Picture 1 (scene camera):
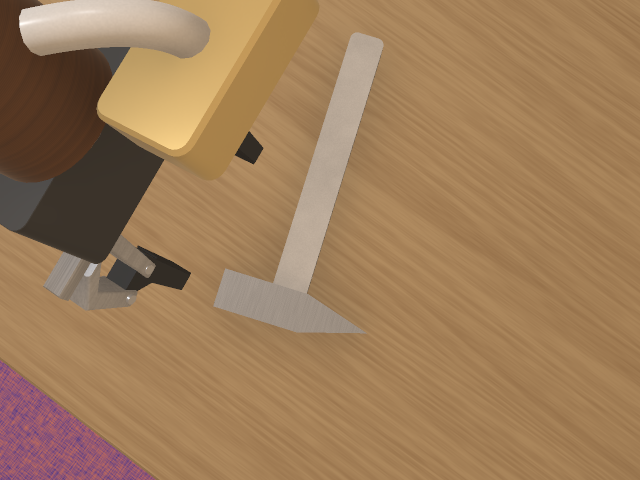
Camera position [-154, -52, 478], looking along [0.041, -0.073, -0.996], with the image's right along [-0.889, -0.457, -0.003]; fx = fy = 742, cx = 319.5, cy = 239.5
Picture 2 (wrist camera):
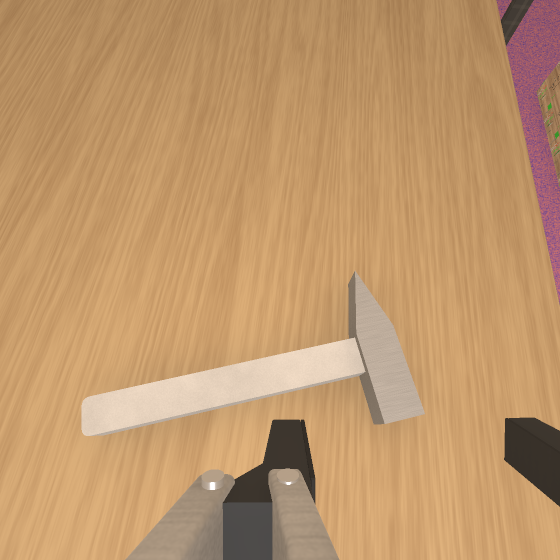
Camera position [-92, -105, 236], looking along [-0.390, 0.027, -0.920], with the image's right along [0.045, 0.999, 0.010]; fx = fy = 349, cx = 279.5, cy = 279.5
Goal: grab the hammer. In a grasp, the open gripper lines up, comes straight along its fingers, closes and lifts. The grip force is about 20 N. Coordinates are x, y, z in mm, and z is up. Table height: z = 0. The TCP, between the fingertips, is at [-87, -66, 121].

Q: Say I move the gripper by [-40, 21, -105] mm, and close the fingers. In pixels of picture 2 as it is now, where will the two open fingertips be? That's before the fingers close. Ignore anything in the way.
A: [321, 362] and [417, 361]

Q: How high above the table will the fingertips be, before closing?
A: 17 mm

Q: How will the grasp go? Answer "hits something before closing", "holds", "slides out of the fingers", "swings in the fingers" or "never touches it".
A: hits something before closing
